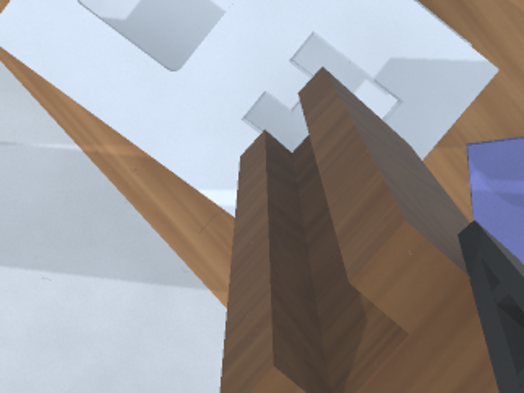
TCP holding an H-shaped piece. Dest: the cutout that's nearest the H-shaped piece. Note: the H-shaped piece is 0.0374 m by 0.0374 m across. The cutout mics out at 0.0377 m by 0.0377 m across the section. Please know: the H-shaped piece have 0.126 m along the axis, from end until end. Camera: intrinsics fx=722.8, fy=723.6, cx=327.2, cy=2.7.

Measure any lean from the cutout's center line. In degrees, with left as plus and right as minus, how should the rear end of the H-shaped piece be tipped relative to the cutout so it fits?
+4°
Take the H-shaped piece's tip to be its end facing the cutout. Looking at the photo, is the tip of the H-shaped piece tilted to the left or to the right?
To the left.
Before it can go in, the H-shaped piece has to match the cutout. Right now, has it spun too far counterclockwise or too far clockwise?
clockwise
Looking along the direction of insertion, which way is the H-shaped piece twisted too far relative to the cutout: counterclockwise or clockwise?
clockwise
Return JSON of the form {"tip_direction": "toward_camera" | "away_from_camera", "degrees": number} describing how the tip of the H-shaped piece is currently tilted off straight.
{"tip_direction": "away_from_camera", "degrees": 4}
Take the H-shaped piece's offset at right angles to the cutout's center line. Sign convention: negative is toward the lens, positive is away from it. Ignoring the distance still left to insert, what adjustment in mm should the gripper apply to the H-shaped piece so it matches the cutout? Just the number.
-4.9
